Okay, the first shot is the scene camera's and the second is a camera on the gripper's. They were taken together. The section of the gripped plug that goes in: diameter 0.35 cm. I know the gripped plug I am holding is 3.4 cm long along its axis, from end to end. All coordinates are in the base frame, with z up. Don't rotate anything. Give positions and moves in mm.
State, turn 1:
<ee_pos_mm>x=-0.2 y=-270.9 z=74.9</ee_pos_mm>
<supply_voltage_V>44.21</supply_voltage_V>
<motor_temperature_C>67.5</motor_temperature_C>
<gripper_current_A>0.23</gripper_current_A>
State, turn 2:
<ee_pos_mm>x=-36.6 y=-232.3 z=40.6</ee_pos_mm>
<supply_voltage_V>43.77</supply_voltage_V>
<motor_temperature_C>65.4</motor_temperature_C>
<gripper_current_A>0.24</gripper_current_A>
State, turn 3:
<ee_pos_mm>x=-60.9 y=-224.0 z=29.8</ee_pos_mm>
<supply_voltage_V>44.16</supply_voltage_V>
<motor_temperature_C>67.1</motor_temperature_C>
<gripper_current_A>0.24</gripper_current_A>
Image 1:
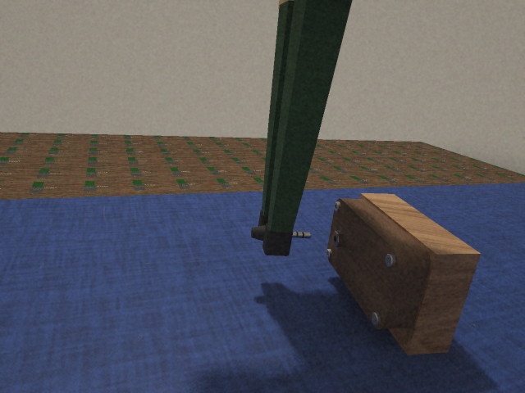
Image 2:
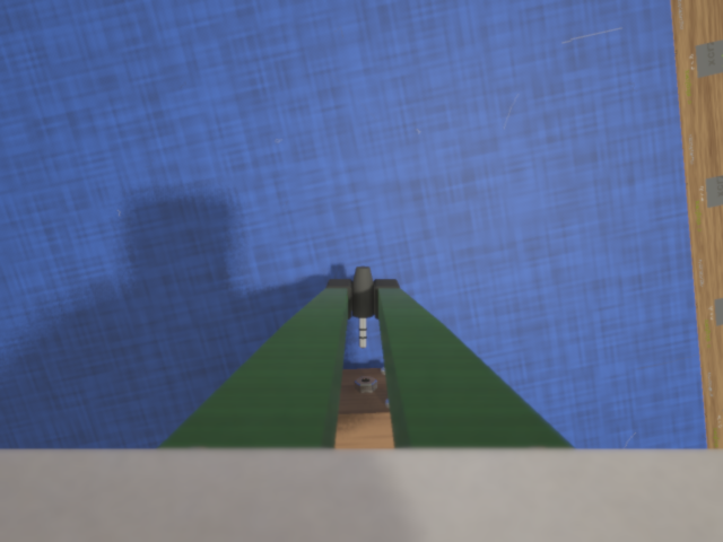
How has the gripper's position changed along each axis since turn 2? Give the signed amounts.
x=-24.3 y=8.3 z=-10.8
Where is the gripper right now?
x=-60.9 y=-224.0 z=29.8
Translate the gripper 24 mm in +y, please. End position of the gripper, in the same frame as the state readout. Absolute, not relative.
x=-60.9 y=-200.0 z=29.8
